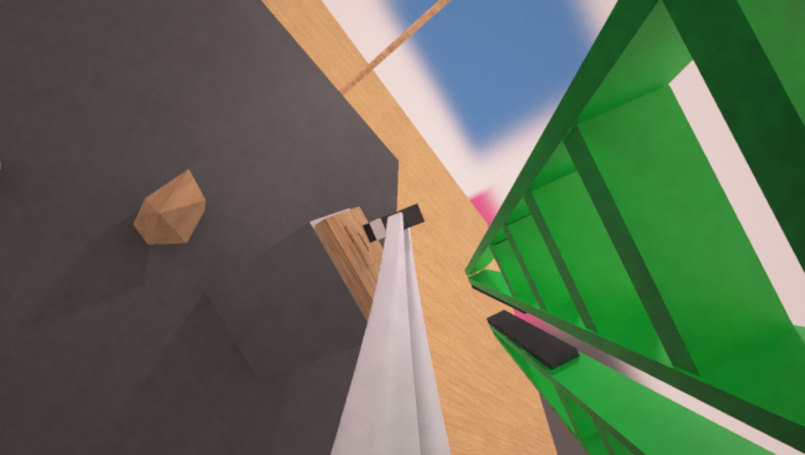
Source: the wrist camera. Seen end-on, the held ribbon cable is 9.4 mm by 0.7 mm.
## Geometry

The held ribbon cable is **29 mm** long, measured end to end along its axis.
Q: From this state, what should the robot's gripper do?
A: Tilt the held ribbon cable's back end 7.1° toward the top of the picture and 10.7° nearer to the camera, pivoting on its tip. Turn it 2.1° clockwise, as seen from its back end. Shift the held ribbon cable 2.8 mm toward the bottom of the picture. Then push it straight in.
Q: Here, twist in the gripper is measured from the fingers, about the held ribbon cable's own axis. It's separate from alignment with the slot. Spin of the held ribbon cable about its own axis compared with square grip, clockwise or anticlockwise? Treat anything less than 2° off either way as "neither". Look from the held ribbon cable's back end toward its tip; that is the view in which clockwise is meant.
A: clockwise
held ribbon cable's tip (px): (366, 234)
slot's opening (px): (364, 241)
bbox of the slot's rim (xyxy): [357, 232, 370, 251]
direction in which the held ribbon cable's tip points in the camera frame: [-0.90, 0.35, 0.24]
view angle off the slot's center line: 56.6°
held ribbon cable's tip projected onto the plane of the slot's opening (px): (361, 236)
